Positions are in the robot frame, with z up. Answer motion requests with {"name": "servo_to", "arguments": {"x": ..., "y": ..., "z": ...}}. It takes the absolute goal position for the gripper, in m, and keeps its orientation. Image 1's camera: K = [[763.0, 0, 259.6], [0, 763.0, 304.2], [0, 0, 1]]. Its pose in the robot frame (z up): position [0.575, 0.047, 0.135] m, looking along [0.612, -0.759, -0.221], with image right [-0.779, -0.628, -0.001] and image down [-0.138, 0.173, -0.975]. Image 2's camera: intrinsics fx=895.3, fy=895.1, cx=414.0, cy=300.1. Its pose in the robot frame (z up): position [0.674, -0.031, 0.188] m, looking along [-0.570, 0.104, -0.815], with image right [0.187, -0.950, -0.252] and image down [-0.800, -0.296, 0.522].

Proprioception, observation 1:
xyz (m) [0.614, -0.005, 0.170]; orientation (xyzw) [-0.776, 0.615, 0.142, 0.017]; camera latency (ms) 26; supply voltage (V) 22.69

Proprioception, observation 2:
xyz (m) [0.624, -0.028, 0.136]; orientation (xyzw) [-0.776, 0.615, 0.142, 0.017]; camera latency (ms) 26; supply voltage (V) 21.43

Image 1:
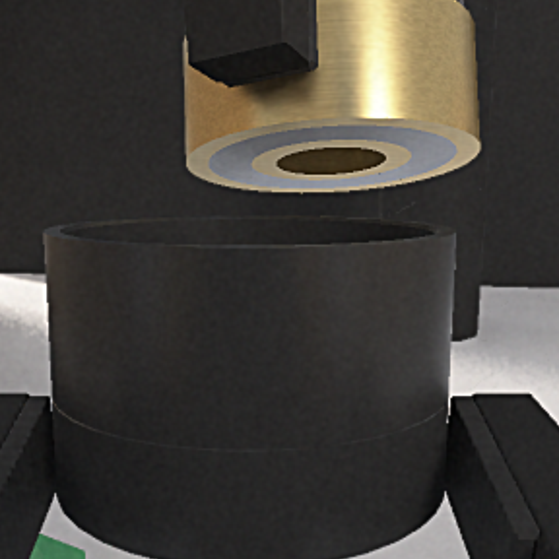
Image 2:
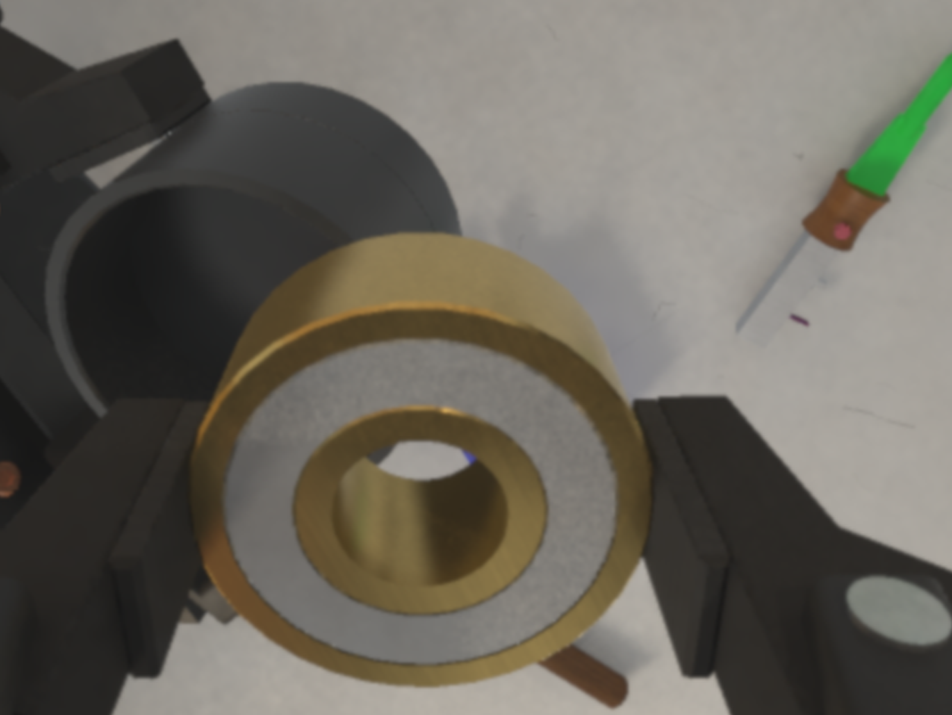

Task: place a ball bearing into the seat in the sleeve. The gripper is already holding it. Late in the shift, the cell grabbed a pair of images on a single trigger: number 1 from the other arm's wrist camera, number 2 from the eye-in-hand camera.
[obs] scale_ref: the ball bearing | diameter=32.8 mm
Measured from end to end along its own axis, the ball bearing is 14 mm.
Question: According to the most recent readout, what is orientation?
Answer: [-0.776, 0.615, 0.142, 0.017]

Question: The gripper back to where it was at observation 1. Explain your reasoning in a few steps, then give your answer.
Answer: Now at [0.624, -0.028, 0.136]
Move by [-0.010, 0.023, 0.034]
x: 0.624 - 0.010 = 0.614
y: -0.028 + 0.023 = -0.005
z: 0.136 + 0.034 = 0.170
Final answer: {"name": "servo_to", "arguments": {"x": 0.614, "y": -0.005, "z": 0.170}}

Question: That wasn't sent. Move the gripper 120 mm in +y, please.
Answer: {"name": "servo_to", "arguments": {"x": 0.624, "y": 0.092, "z": 0.136}}
